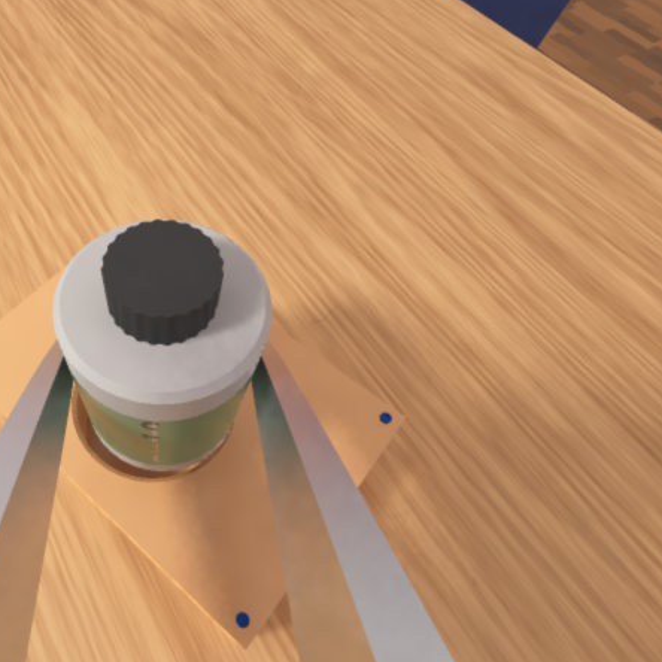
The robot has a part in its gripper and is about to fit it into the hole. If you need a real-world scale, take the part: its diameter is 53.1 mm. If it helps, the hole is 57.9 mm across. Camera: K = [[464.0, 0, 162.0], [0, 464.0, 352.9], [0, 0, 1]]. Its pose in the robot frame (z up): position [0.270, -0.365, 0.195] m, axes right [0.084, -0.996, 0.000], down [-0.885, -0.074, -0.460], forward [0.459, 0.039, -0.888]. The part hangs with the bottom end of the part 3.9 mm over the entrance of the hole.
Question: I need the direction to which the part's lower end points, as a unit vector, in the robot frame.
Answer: [0.00, 0.00, -1.00]

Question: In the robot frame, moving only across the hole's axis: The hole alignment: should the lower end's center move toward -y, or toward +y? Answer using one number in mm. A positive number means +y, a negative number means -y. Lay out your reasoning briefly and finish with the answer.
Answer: Move to the right ≈ -3.2 mm, along [0.11, -0.99, 0.00]
Move further from the camera ≈ 1.7 mm, along [0.99, 0.11, 0.00]
y: -3.2 × -0.99 + 1.7 × 0.11 = 3.4 mm
So: 3.4

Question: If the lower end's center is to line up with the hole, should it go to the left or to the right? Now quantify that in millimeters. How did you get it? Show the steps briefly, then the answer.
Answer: Lower end at (162, 399), hole at (153, 399)
Gap along the axis ≈ 3.9 mm
Pushed straight in, it lands at (162, 403)
Its miss has a component of 8.6 px to the right
Scale that way ≈ 2.69 px/mm
Offset = 8.6 / 2.69 = 3.2 mm
So: left, 3.2 mm

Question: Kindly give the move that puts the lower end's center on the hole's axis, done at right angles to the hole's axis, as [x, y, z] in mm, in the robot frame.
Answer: [1.3, 3.4, 0.0]

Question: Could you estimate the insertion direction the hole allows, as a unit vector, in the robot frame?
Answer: [0.00, 0.00, -1.00]
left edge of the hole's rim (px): (76, 400)
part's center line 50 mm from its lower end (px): (162, 329)
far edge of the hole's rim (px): (152, 332)
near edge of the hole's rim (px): (155, 477)
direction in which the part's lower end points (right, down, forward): [0.00, 0.46, 0.89]
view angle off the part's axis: 22°
